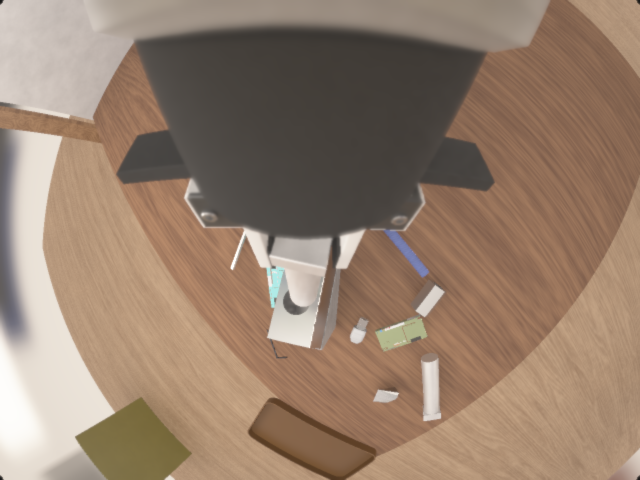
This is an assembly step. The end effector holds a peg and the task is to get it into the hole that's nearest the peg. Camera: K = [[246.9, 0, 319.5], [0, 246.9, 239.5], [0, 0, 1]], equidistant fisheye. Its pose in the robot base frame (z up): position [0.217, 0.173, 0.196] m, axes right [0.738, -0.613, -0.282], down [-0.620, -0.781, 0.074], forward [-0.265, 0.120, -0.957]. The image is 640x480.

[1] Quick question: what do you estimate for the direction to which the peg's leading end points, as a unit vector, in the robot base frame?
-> [-0.56, -0.20, -0.81]
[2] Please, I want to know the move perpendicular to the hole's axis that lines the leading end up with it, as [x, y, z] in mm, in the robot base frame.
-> [-12.4, 8.2, 1.5]
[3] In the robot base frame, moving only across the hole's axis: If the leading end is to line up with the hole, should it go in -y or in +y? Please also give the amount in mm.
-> +y, 8 mm
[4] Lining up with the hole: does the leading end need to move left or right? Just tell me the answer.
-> Left
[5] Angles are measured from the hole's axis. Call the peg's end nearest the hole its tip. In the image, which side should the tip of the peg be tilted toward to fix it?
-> Right
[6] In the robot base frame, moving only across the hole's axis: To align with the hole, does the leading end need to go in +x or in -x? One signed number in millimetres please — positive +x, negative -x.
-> -12
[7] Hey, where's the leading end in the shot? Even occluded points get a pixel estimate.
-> x=303, y=293
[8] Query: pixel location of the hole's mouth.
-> x=296, y=300
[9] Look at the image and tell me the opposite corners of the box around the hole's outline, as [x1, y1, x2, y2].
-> [283, 286, 310, 315]
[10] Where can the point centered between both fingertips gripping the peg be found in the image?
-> x=303, y=251
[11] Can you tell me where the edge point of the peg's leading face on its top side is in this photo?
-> x=303, y=280
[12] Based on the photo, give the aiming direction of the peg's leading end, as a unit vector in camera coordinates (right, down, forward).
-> [-0.06, 0.44, 0.90]
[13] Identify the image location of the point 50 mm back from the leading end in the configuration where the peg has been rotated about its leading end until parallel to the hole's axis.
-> x=283, y=276
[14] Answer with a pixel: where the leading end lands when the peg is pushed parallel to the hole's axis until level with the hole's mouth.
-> x=311, y=300
